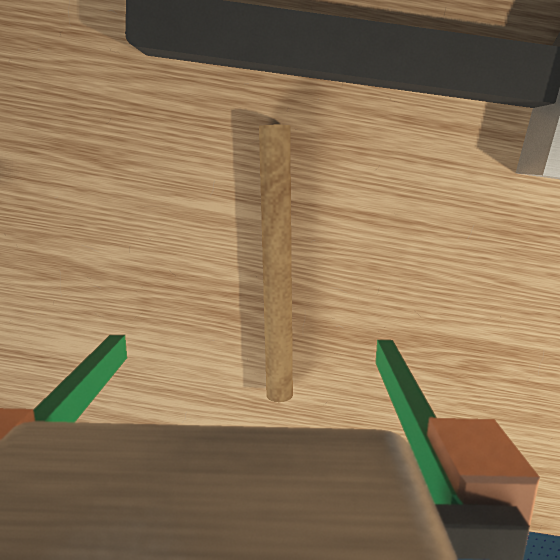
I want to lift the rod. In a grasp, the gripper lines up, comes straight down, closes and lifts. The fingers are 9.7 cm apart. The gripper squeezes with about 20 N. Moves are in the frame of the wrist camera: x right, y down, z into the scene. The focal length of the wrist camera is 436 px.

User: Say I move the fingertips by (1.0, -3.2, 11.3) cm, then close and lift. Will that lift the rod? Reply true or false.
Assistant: false
